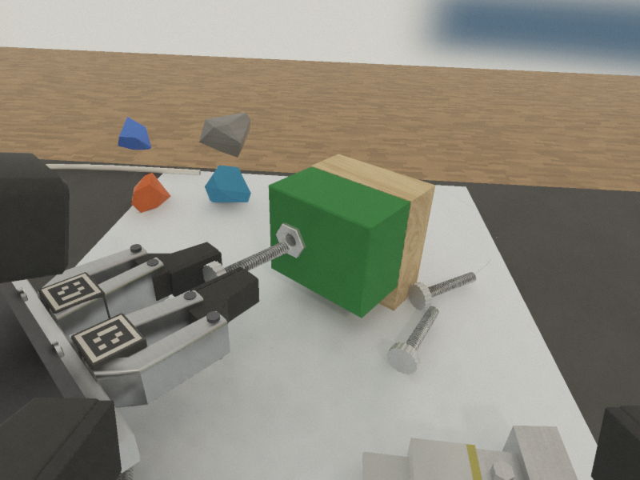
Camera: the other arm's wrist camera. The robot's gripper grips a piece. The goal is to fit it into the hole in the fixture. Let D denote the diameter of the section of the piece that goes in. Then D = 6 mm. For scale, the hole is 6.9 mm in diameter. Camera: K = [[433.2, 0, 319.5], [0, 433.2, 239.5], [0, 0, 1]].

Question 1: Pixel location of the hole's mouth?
(288, 241)
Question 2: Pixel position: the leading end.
(285, 246)
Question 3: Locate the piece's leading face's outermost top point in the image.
(283, 241)
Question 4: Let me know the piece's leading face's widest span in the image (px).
12 px
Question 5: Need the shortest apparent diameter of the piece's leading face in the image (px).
7 px
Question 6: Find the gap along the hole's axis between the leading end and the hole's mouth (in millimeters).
3.2 mm
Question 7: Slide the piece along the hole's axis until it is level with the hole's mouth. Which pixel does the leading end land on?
(290, 243)
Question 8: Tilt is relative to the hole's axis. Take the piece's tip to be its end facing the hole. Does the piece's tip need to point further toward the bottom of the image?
No
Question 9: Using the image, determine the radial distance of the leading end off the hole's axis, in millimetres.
1.4 mm
